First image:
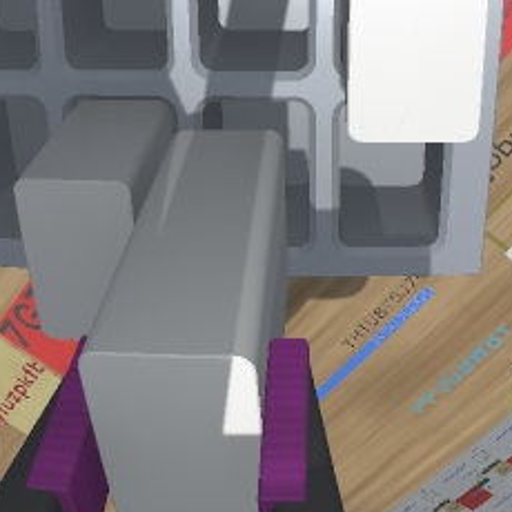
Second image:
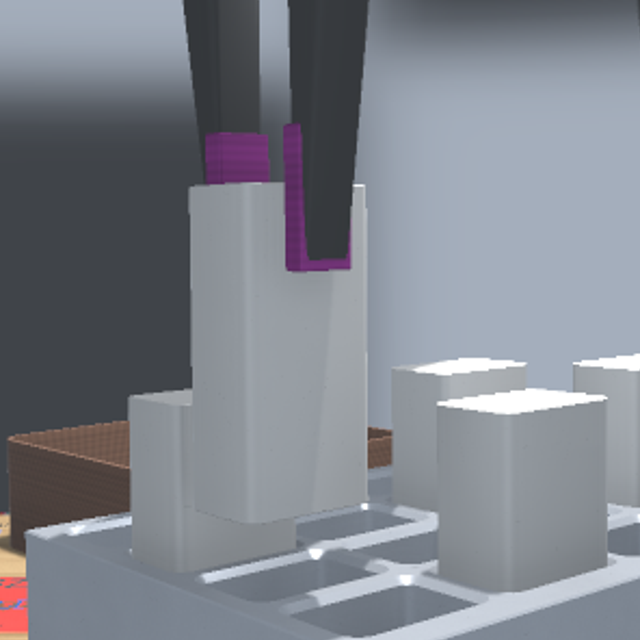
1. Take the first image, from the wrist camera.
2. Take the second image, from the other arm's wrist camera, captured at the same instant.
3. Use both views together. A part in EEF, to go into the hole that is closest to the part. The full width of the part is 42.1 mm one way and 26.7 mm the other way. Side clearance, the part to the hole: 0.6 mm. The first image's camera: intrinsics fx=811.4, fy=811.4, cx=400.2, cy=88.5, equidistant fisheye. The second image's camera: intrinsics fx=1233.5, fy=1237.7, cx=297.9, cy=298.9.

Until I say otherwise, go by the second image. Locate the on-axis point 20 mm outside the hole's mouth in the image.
[291, 499]
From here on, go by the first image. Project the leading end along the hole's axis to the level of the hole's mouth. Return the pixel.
[238, 178]
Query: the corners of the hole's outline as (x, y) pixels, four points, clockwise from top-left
[200, 103], [308, 104], [309, 250], [209, 249]
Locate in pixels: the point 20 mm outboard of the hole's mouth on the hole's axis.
[250, 216]
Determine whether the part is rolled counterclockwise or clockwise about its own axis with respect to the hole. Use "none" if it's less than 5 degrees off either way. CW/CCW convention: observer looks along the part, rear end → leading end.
none
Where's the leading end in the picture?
[231, 209]
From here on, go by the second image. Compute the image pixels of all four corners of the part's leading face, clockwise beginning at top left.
[189, 509], [309, 488], [373, 502], [250, 526]
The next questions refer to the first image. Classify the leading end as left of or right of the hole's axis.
Left
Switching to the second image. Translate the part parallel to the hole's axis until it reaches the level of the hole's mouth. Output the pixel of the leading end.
[283, 569]
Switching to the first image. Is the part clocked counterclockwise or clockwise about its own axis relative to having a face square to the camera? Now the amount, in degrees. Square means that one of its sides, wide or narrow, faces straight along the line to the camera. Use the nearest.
Counterclockwise, 15 degrees
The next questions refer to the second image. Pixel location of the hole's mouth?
[292, 573]
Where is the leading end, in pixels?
[282, 506]
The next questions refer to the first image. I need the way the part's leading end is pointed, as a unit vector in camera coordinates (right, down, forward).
[-0.08, -0.33, 0.94]
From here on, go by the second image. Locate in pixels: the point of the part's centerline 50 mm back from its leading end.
[280, 320]
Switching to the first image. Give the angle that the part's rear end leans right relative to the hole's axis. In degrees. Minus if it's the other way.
0
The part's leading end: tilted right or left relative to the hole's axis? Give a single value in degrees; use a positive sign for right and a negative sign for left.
0
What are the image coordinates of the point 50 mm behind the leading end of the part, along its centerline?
[206, 328]
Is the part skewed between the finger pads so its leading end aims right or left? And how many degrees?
0 degrees
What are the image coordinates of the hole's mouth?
[256, 180]
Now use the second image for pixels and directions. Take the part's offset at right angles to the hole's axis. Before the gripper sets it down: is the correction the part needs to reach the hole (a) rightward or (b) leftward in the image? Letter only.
a
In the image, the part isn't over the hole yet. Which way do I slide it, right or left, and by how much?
Right, 2.6 mm
